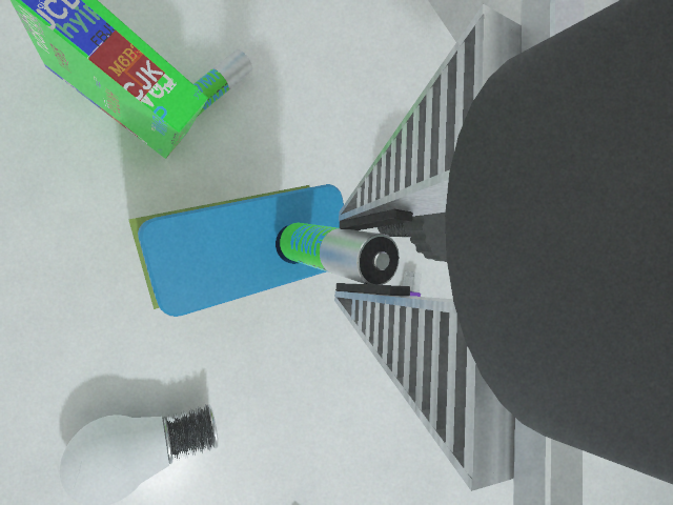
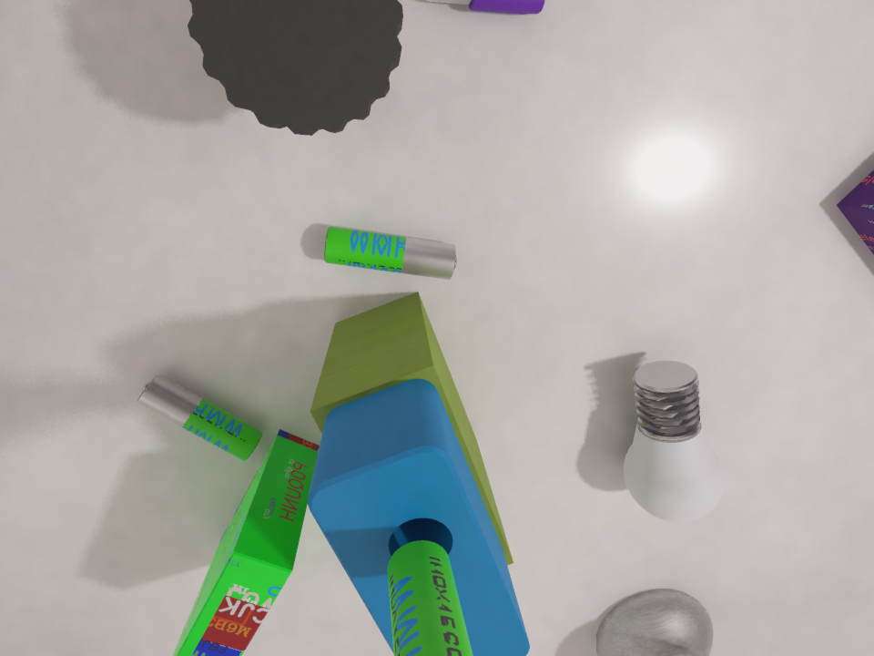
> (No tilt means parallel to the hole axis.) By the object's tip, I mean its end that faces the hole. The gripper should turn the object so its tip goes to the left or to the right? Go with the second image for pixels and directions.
So the tip goes to the right.
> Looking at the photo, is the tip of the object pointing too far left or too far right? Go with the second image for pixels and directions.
It's pointing too far left.
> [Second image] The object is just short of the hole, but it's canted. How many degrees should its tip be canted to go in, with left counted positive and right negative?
-4°
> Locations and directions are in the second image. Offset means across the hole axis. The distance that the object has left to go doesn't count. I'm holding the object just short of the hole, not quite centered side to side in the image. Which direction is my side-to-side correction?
Rightward.
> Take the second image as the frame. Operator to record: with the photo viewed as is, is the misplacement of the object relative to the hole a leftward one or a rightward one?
Leftward
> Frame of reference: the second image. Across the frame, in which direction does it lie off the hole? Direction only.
left
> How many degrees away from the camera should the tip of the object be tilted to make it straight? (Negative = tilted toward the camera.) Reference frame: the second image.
-5°
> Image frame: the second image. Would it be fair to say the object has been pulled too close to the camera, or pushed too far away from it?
pushed
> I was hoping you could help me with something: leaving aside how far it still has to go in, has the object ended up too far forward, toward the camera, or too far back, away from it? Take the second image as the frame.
back
